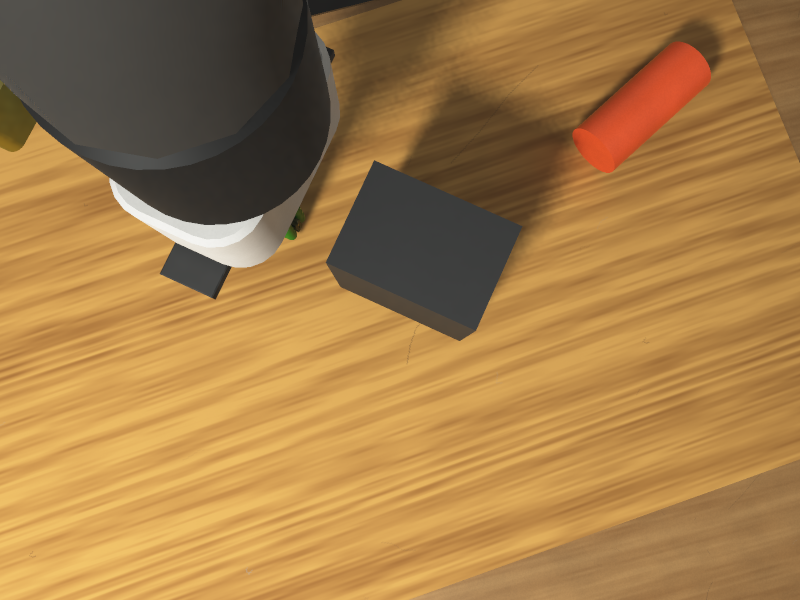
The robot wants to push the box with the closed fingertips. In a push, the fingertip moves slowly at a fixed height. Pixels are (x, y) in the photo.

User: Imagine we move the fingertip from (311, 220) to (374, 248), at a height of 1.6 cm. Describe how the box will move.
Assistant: It slides along with almost no turn.
